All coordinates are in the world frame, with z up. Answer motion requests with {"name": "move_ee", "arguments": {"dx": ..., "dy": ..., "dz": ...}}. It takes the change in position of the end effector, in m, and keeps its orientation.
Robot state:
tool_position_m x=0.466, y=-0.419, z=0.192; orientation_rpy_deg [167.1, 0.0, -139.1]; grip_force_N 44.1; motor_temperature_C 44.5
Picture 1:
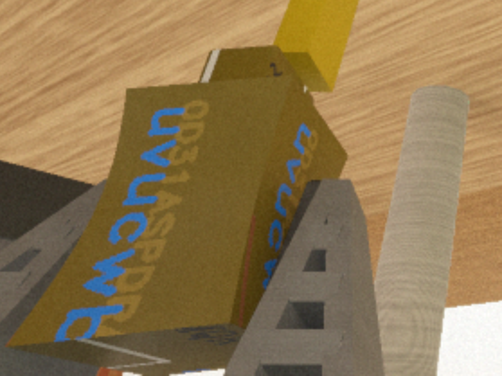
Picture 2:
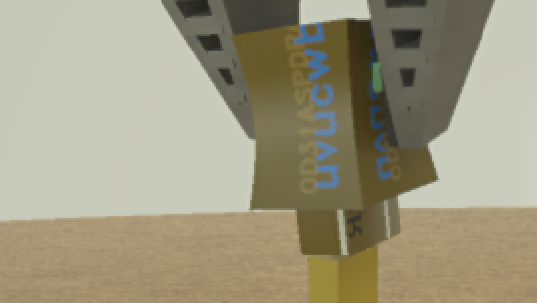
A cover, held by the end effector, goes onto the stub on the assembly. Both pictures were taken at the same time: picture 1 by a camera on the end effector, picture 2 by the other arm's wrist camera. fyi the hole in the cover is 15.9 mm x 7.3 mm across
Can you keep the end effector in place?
{"name": "move_ee", "arguments": {"dx": 0.000, "dy": 0.000, "dz": 0.000}}
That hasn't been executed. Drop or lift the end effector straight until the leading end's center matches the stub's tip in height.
{"name": "move_ee", "arguments": {"dx": 0.000, "dy": 0.000, "dz": -0.003}}
